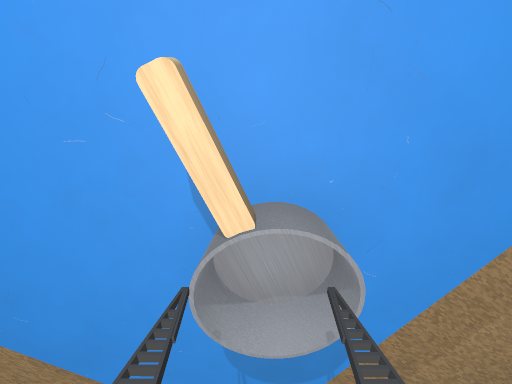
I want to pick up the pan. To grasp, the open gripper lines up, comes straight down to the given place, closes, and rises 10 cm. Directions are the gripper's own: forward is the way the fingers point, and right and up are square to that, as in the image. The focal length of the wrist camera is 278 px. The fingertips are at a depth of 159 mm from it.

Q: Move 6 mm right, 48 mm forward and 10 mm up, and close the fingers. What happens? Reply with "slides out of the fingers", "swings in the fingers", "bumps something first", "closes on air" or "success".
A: bumps something first

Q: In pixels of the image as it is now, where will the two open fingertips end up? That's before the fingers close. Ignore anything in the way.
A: (211, 229) and (322, 229)

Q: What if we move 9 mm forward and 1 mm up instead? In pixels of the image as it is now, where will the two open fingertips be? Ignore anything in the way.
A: (192, 276) and (323, 276)

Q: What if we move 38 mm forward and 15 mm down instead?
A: (203, 266) and (313, 266)

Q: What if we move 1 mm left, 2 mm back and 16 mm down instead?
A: (190, 313) and (323, 313)

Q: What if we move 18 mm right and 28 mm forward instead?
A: (226, 257) and (345, 257)

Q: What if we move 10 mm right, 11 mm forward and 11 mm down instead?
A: (211, 290) and (338, 290)

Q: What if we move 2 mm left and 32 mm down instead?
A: (191, 327) and (318, 327)

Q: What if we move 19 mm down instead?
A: (192, 313) and (323, 313)

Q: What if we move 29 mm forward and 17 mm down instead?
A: (201, 276) and (315, 276)
